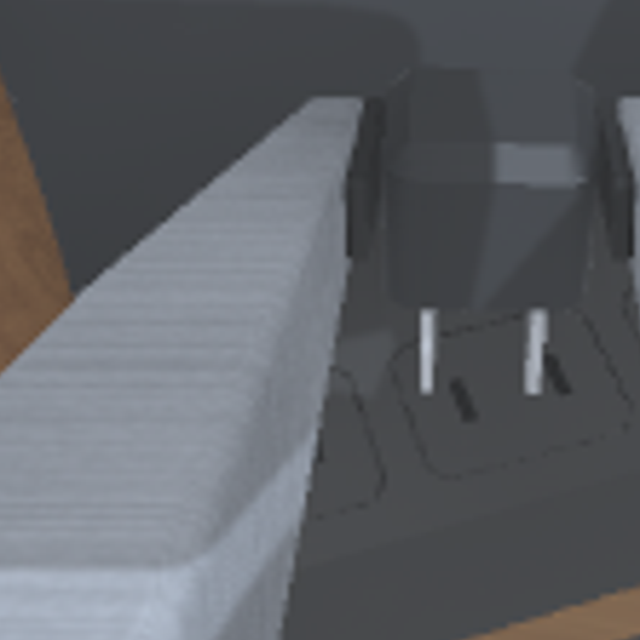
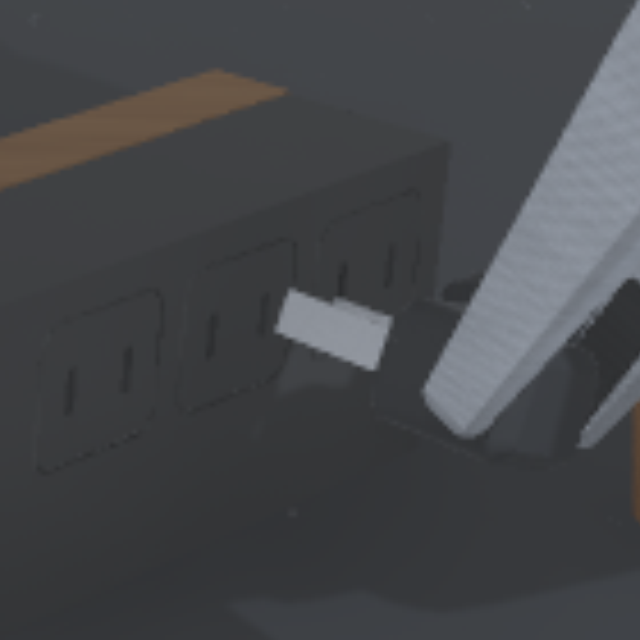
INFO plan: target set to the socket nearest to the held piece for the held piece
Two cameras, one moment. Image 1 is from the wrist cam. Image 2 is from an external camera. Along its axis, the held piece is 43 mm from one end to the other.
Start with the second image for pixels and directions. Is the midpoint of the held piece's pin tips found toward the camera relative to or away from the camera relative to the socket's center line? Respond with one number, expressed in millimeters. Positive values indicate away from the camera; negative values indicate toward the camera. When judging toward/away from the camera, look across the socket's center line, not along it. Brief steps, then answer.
The second image: tip at (307, 314), socket at (237, 325)
The first image: tip at (479, 375), socket at (510, 387)
Let g be the gap along the axis, d the offset away from the second image's camera, and s the offset downward in the second image
s ≈ -4.6 mm
In the second image it looks 8.8 mm out along the axis: 0.85 g + 0.52 d = 8.8
In the first image it looks -3.8 mm across the axis (right is positive): -1.0 d + 0.04 s = -3.8
Solving: g = 8.1 mm, d = 3.6 mm
So: 3.6

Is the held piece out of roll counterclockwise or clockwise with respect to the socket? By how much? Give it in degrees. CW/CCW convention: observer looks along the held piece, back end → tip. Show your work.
Across its tip, its midline runs from (300, 335) to (314, 293)
Matched to the socket, that would run from (304, 334) to (309, 293)
So it's rolled about 19° clockwise
So: clockwise, 19 deg

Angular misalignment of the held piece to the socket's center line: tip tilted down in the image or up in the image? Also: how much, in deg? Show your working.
Tip at (307, 314)
30 mm back along its center line: (481, 383)
If it were straight, that would be at (486, 372)
The difference has a component of 11.6 px down in the image
At about 7.28 px/mm, that's 11.6 / 7.28 = 1.6 mm
Its back end leans asin(1.6 / 30) = 3° that way, so its tip points up in the image
So: up, 3 deg
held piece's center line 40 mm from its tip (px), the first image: (491, 125)
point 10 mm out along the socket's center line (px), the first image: (512, 338)
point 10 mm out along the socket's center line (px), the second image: (295, 344)
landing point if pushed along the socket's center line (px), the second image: (260, 299)
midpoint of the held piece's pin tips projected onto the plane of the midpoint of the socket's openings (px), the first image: (478, 414)
